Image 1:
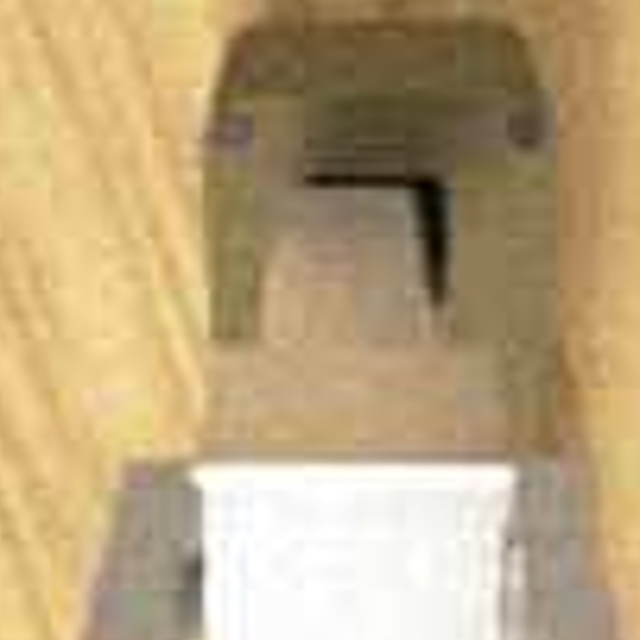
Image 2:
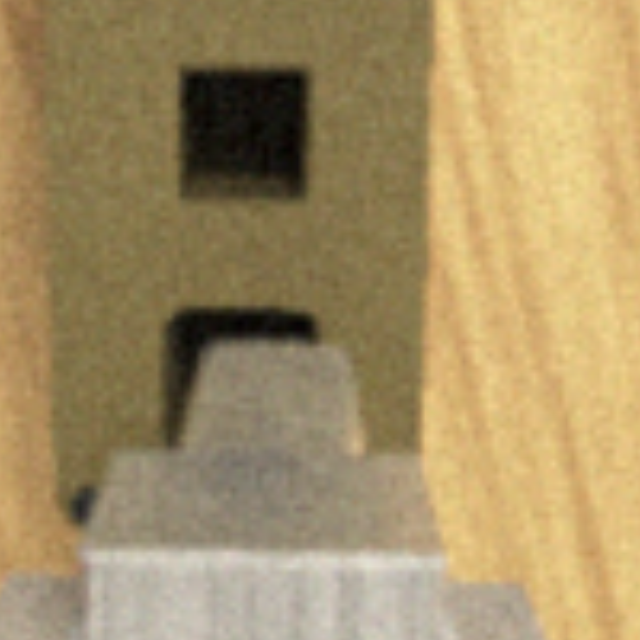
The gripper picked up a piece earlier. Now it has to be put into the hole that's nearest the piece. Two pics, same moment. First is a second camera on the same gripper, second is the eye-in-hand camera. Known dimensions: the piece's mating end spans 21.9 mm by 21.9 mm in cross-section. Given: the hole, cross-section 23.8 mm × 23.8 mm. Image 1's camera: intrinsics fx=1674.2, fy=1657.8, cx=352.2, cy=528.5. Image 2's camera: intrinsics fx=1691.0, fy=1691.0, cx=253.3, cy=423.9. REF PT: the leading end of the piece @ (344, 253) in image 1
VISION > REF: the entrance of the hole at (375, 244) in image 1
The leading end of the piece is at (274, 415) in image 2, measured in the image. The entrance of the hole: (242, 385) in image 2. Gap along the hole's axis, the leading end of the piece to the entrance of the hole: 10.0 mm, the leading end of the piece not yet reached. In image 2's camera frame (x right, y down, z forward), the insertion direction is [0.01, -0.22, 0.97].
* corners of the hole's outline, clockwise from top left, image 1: (300, 174), (450, 173), (447, 311), (303, 312)
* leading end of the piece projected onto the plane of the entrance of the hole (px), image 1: (344, 231)
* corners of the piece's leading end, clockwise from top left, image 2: (206, 346), (345, 349), (342, 483), (205, 480)

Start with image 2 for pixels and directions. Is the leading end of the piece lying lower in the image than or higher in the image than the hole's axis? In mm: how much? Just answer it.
lower, 2.4 mm

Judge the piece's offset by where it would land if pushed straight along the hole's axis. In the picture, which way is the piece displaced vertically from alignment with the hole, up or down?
Down
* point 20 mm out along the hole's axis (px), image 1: (377, 291)
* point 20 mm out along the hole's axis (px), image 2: (239, 414)
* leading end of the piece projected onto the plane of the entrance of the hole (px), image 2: (274, 401)
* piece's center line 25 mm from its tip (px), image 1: (346, 311)

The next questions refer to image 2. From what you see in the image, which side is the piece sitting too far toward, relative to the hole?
The right

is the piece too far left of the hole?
no

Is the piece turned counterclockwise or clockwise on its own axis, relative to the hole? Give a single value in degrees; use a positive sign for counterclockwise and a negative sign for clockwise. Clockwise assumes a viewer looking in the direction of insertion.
0

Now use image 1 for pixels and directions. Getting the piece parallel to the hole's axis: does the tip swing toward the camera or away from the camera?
toward

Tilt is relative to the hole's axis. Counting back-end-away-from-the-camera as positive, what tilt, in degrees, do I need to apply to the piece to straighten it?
2 degrees
